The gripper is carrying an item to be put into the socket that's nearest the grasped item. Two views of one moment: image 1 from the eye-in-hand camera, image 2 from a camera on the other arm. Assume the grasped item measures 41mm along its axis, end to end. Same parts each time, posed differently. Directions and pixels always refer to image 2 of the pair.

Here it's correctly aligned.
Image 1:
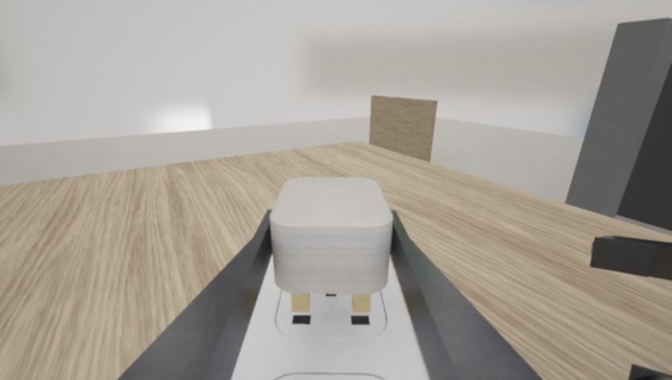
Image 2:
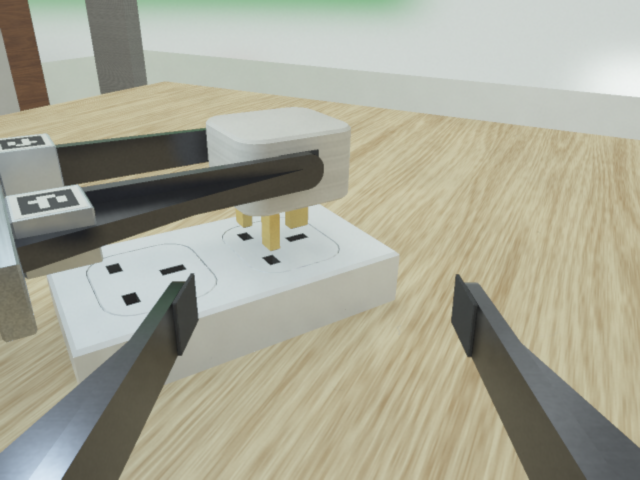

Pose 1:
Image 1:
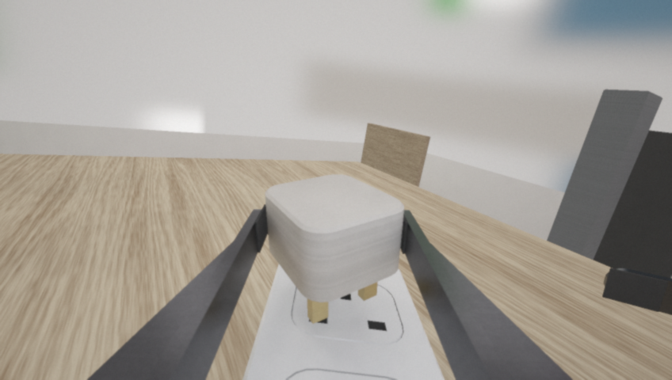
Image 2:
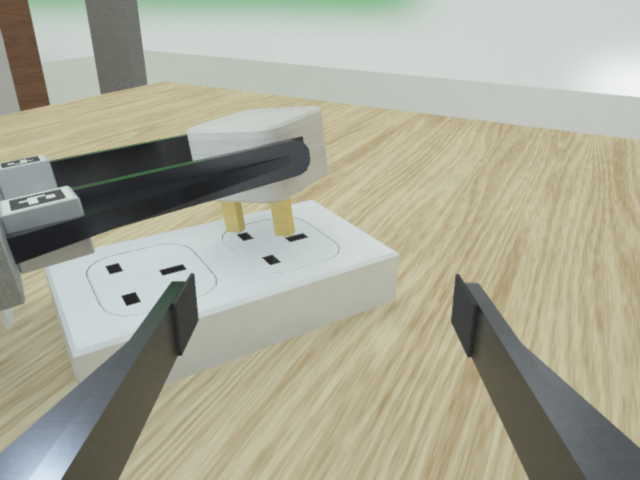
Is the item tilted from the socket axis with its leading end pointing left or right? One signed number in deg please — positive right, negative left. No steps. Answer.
7
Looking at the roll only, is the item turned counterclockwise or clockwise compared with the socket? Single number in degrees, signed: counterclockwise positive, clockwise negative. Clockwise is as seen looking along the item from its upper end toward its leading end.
31
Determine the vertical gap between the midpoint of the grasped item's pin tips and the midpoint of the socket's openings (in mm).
4.6

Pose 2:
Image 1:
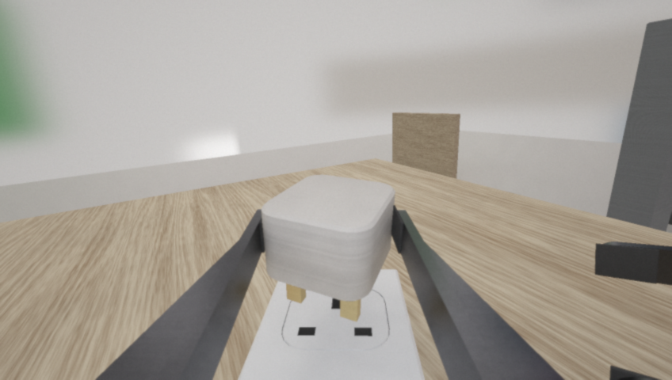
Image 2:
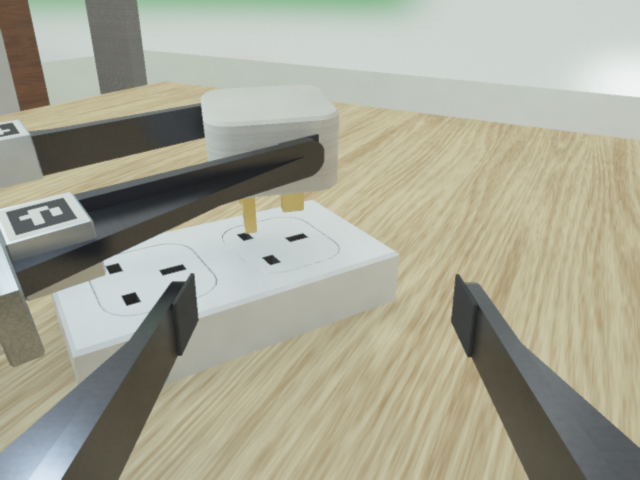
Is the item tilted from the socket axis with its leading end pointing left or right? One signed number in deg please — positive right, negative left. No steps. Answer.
1
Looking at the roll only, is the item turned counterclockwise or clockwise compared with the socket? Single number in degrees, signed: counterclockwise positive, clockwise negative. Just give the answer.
-20
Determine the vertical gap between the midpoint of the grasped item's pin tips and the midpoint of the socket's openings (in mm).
13.0

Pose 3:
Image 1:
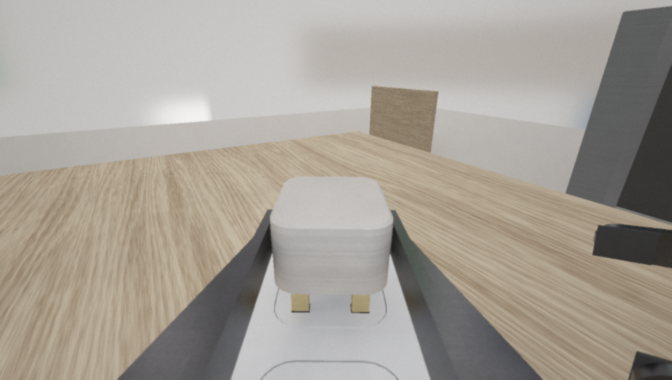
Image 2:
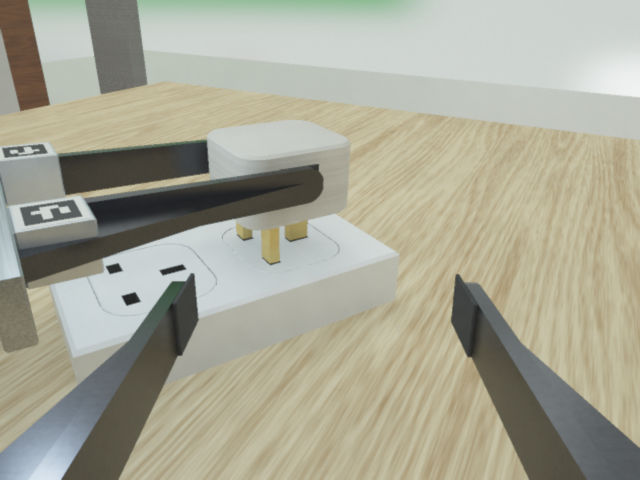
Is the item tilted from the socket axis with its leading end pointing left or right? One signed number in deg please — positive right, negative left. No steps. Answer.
0
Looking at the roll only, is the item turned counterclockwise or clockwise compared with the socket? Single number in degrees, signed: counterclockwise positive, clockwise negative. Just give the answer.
0
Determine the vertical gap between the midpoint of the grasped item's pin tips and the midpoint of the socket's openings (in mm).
0.2

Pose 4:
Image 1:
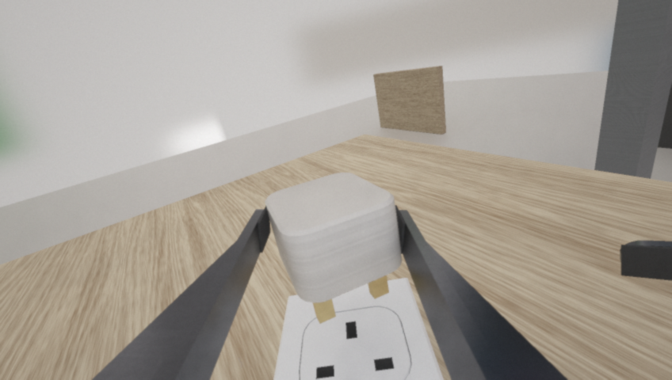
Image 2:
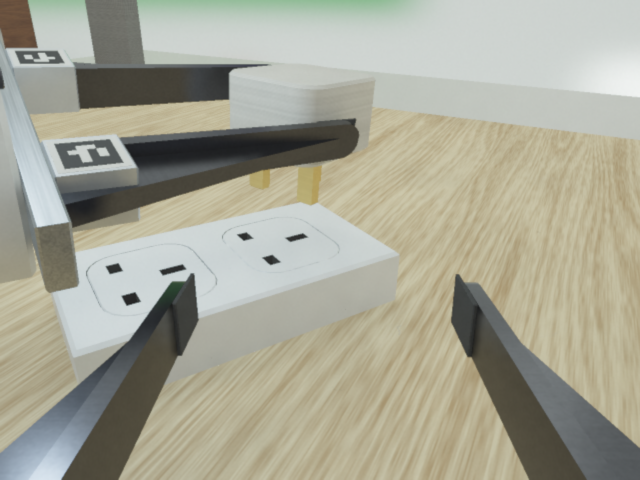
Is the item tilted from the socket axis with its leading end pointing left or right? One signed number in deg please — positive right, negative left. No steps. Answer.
-3
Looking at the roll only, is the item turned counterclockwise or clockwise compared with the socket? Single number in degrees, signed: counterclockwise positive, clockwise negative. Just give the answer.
22
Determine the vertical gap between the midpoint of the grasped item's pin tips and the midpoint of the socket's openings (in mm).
20.7
